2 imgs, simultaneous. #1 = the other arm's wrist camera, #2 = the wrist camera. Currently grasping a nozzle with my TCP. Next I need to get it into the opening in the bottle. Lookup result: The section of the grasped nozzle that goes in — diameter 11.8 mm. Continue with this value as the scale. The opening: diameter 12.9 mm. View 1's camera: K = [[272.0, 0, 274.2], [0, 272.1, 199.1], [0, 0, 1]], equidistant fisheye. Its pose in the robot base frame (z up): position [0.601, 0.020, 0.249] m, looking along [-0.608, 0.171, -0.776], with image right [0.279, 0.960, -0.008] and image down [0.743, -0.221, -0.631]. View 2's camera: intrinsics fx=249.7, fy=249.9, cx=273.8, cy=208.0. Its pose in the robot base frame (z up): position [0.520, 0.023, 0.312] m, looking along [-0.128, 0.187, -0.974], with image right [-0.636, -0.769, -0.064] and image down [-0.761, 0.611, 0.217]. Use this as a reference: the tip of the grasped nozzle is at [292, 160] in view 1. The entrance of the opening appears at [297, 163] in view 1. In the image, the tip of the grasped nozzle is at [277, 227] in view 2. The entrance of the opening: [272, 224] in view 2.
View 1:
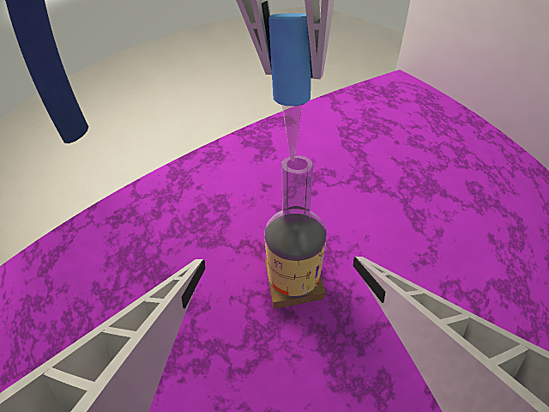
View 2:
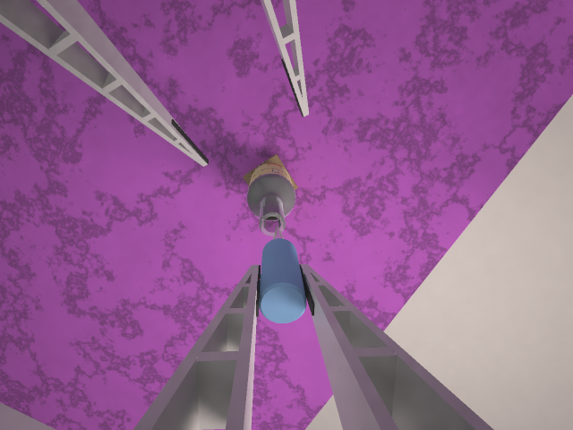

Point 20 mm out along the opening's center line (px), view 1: [297, 134]
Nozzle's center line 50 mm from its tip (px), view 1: [291, 83]
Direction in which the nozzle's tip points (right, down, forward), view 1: [0.05, 0.71, 0.71]
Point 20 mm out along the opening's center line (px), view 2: [272, 236]
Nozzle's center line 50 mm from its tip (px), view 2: [279, 260]
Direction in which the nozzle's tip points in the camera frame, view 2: [-0.01, -0.29, 0.96]
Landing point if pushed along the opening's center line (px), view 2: [277, 227]
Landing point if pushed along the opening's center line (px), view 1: [292, 160]
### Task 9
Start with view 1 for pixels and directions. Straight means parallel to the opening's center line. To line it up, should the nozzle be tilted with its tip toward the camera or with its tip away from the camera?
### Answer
Tilt it 3.1° with its tip toward the camera.
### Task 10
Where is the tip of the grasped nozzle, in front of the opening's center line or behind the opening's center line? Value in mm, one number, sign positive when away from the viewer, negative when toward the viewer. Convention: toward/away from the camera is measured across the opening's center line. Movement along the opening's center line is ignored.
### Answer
4
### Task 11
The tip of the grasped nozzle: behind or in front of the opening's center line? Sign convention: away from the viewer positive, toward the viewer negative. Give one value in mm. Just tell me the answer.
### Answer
4
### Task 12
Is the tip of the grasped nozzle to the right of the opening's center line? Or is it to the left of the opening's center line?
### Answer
Left
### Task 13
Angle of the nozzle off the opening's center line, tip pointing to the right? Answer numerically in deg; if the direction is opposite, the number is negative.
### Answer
0.4
